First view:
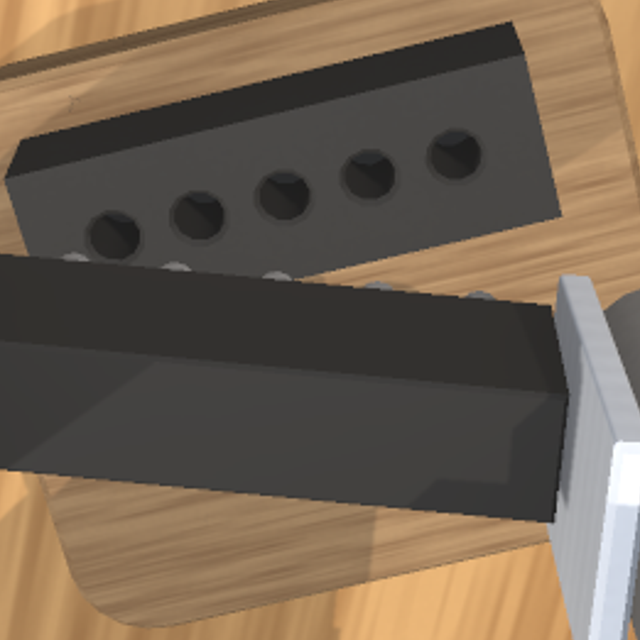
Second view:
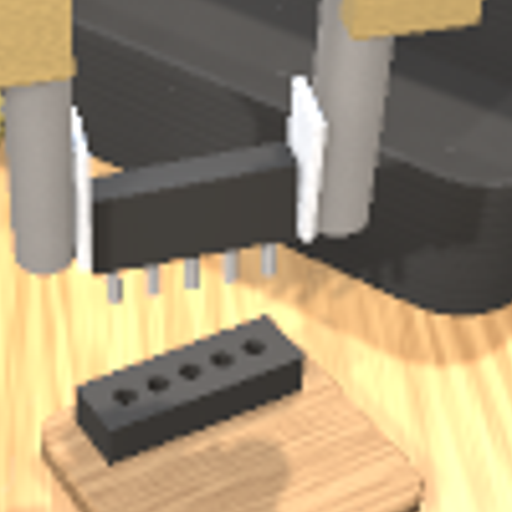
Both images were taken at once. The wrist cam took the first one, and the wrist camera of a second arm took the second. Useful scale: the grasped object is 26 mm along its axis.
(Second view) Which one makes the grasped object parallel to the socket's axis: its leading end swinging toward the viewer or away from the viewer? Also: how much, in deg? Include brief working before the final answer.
If it were straight, the grasped object would be seen about 51° from end-on
It's seen about 55° from end-on
Its tail end leans 55 - 51 = 4° away from the viewer, so its leading end points toward the viewer
So: 4° away
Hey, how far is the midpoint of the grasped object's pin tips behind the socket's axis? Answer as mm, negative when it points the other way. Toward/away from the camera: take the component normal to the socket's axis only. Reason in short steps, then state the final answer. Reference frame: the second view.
The second view: leading end at (192, 285), socket at (190, 370)
The first view: leading end at (276, 290), socket at (284, 198)
Let g be the gap along the axis, d the offset away from the second view's camera, and s the offset to the right in the second view
s ≈ -0.8 mm
In the second view it looks 17.3 mm out along the axis: 0.75 g + 0.67 d = 17.3
In the first view it looks 7.3 mm out along the axis: 0.37 g - 0.89 d + 0.26 s = 7.3
Solving: g = 22.3 mm, d = 0.8 mm
So: 0.8
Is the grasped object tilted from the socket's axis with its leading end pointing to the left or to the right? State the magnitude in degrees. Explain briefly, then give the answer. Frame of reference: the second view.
Leading end at (192, 285)
20 mm back along its center line: (189, 200)
If it were straight, that would be at (197, 203)
The difference has a component of 8.6 px to the left
At about 5.15 px/mm, that's 8.6 / 5.15 = 1.7 mm
Its tail end leans asin(1.7 / 20) = 5° that way, so its leading end points to the right
So: 5° right
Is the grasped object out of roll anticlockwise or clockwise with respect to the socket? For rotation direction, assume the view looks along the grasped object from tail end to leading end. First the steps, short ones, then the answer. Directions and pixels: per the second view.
Across its leading end, its midline runs from (108, 301) to (276, 270)
Matched to the socket, that would run from (117, 315) to (265, 256)
So it's rolled about 19° clockwise
So: clockwise
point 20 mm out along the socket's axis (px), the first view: (282, 291)
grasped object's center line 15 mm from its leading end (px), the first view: (259, 363)
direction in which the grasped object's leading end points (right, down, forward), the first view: [0.05, -0.20, 0.98]
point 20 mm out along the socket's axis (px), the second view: (195, 297)
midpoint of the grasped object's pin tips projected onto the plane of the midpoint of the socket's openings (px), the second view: (187, 367)
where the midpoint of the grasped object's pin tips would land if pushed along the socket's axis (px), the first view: (279, 186)
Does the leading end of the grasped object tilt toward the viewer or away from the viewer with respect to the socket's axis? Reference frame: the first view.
away
